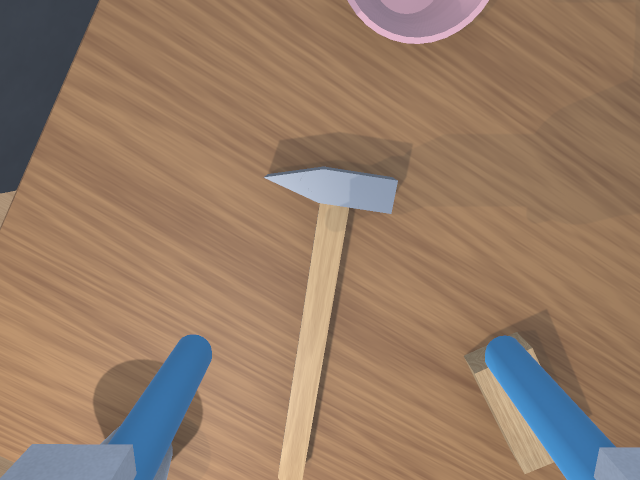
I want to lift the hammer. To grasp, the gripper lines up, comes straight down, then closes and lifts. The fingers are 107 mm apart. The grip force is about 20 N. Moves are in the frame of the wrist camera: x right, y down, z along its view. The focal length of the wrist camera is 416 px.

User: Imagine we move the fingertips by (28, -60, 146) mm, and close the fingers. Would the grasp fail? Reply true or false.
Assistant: false

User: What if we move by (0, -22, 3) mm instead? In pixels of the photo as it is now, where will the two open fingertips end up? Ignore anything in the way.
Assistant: (214, 295) and (481, 296)

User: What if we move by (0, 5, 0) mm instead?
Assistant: (212, 364) and (484, 365)

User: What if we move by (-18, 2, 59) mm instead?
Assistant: (206, 325) and (406, 325)

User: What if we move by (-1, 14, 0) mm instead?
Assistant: (210, 388) and (482, 389)

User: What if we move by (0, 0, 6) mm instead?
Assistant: (216, 347) and (478, 349)

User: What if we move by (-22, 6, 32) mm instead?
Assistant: (184, 346) and (411, 347)

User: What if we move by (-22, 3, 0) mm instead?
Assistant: (157, 360) and (429, 361)
